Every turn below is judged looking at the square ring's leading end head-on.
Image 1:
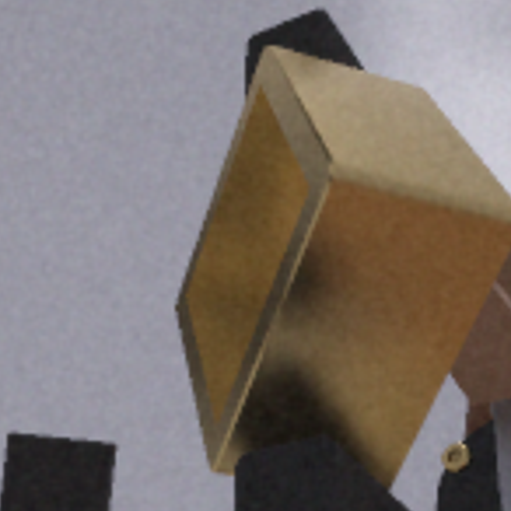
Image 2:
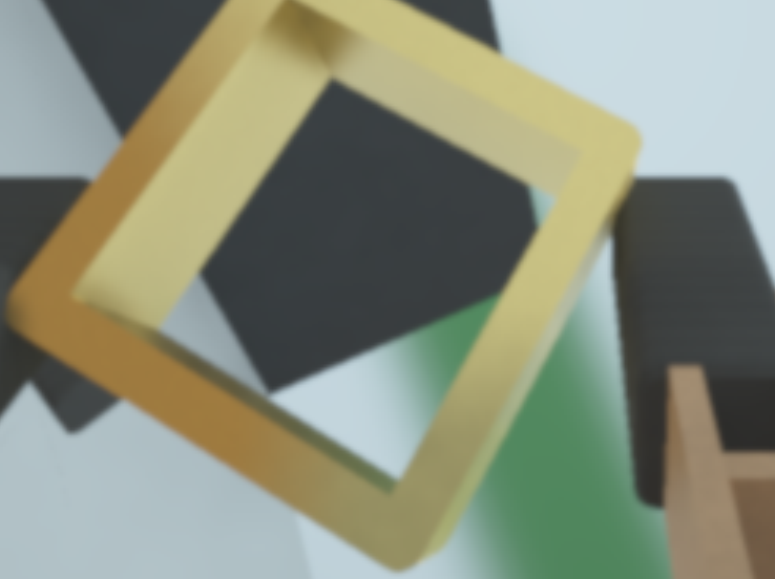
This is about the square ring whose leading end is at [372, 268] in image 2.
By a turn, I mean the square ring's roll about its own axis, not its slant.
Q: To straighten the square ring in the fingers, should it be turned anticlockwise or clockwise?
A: clockwise
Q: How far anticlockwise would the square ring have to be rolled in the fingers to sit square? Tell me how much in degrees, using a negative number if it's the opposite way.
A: -29
